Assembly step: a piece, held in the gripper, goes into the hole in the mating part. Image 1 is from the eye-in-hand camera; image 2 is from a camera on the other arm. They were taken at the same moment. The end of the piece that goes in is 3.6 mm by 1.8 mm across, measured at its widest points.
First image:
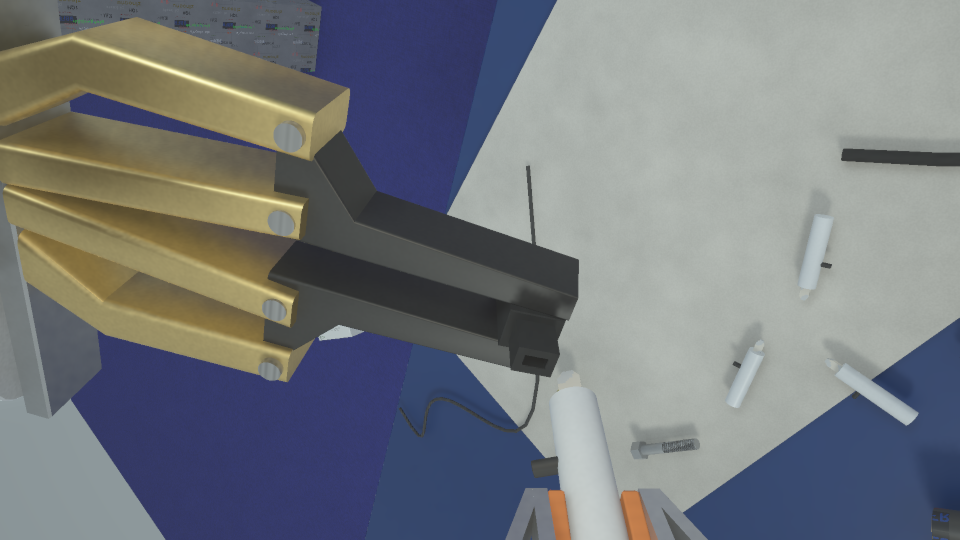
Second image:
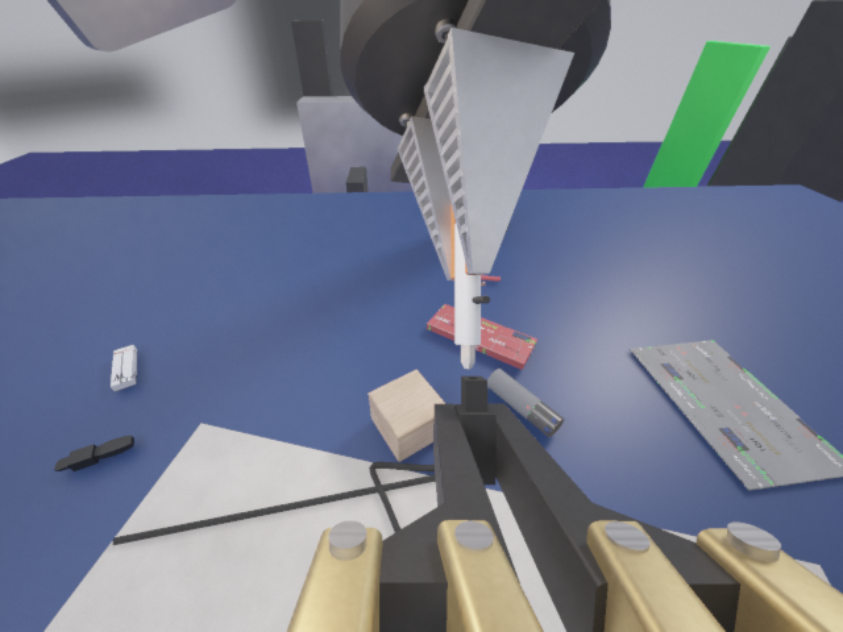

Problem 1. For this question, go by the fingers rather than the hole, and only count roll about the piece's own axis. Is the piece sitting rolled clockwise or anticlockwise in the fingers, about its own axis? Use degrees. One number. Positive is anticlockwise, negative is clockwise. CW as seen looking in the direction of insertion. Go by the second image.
15
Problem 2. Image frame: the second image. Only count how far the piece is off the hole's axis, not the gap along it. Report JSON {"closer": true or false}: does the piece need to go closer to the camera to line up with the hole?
{"closer": true}
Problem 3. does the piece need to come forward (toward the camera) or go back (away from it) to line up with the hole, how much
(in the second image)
forward, 5 mm
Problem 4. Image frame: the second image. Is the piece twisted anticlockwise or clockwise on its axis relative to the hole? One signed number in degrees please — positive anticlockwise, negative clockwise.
28
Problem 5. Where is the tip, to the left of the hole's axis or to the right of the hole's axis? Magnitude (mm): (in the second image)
Left, 1 mm
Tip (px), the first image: (567, 372)
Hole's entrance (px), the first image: (535, 362)
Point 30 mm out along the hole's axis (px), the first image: (554, 526)
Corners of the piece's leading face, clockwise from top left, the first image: (562, 371), (572, 370), (573, 373), (562, 375)
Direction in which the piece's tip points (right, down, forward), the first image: [0.00, -0.55, 0.84]
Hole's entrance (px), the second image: (473, 378)
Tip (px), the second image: (467, 368)
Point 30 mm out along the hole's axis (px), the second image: (473, 257)
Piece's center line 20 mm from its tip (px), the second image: (467, 292)
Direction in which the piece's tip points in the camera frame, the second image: [0.00, 1.00, -0.03]
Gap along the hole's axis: 2 mm
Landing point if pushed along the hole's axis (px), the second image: (467, 374)
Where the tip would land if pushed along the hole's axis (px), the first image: (566, 366)
